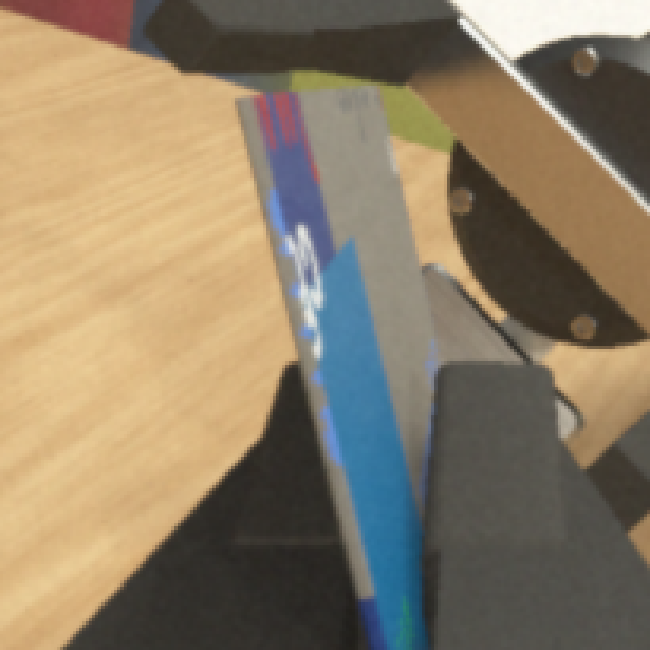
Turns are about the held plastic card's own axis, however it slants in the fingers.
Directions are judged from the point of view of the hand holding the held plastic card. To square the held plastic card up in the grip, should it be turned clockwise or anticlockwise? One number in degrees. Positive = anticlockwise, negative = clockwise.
-13

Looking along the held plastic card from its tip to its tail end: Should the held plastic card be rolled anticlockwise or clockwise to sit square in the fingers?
Anticlockwise
